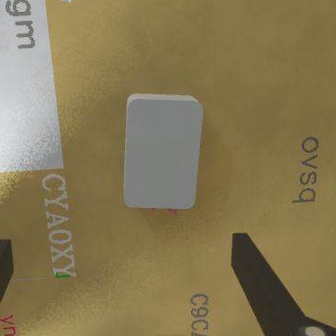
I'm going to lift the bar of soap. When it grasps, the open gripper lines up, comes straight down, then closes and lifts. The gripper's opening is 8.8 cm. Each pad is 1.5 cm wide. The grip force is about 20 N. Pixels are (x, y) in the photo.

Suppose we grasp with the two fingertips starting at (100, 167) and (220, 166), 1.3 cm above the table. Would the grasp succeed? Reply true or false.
true
